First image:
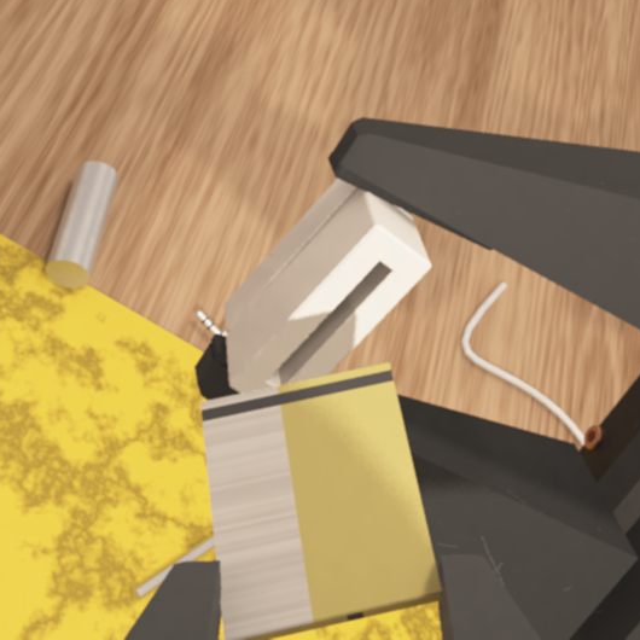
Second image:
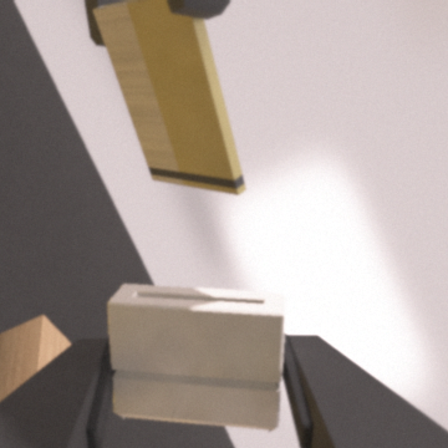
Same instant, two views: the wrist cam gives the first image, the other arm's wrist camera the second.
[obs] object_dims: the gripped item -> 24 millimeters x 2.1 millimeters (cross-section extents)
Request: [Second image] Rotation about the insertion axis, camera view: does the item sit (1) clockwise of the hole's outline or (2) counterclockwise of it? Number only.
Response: 1
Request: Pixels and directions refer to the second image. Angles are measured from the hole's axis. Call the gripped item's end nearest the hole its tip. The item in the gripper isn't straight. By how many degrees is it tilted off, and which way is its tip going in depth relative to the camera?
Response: 13°, tip away from the camera
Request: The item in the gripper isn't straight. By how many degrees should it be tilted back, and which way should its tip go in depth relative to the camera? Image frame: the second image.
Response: 13°, tip toward the camera
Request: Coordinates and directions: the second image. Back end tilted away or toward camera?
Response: toward
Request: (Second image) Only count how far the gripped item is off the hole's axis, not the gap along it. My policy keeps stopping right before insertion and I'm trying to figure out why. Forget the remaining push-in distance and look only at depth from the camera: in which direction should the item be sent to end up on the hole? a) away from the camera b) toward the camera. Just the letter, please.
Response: b
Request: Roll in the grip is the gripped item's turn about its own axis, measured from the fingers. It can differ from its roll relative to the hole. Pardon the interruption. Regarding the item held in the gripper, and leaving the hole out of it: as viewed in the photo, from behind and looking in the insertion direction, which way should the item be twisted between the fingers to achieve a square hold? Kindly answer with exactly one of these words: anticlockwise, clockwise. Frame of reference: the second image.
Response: clockwise
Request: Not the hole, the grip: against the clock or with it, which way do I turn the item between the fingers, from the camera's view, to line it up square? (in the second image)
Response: with
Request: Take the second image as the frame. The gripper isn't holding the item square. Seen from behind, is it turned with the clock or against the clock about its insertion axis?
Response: It's turned against the clock.
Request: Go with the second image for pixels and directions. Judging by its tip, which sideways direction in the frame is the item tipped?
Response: Right
